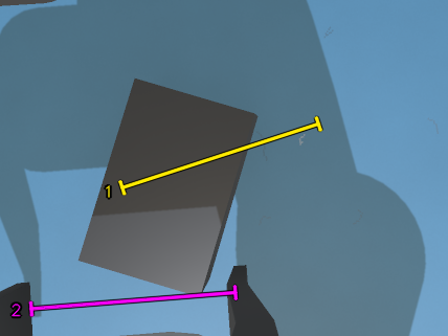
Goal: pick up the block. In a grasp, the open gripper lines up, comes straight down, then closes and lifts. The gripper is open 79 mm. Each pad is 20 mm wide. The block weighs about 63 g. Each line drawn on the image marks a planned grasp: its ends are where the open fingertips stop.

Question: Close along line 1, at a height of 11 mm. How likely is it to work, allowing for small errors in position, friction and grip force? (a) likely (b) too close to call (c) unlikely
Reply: c
